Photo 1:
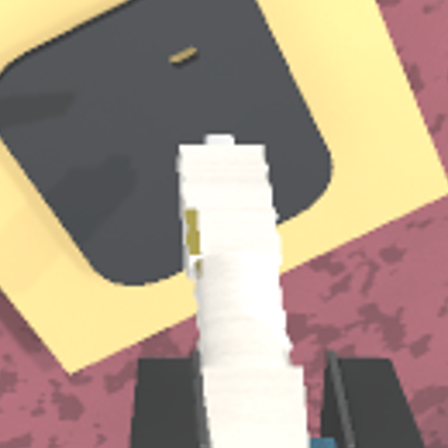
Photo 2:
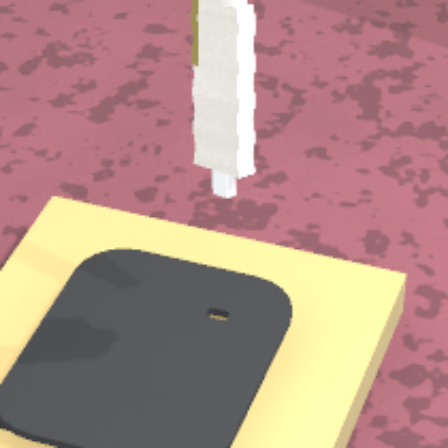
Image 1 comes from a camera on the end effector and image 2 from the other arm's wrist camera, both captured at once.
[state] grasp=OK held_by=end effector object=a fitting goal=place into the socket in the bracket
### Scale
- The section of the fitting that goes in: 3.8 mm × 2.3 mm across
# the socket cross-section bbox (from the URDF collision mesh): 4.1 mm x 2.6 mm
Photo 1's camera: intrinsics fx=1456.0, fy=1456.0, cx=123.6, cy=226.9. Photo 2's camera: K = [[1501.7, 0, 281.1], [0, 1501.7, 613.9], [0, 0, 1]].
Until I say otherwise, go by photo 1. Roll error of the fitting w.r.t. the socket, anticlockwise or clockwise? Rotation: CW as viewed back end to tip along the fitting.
Clockwise

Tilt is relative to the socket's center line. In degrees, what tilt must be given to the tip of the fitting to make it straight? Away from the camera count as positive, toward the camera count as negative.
-16°

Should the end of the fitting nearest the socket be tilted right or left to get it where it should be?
left

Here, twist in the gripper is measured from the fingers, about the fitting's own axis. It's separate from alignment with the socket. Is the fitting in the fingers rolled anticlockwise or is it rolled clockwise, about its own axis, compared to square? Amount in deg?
Unclear from this view: probably between 24 degrees clockwise and 9 degrees anticlockwise. I'd look again from closer, or from another side.

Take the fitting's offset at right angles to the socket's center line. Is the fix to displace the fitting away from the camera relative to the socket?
Yes

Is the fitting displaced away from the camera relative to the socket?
No
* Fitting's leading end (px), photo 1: (218, 142)
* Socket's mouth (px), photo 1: (184, 58)
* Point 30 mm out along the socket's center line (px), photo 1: (239, 190)
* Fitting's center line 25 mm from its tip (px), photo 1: (230, 239)
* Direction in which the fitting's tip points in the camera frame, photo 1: [0.00, -0.50, 0.86]
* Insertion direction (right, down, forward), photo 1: [-0.21, -0.66, 0.72]
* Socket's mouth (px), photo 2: (217, 313)
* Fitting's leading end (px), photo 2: (224, 194)
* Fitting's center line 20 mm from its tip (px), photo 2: (223, 74)
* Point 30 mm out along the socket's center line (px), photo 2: (216, 174)
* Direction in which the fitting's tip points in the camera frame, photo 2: [-0.01, 0.83, 0.56]
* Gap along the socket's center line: 23.7 mm
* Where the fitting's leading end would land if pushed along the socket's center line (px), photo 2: (224, 302)
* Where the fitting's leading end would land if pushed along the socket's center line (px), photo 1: (176, 40)
